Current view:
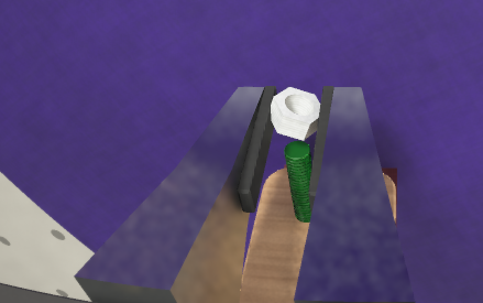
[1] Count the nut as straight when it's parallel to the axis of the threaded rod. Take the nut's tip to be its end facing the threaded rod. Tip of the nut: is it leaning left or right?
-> Left.
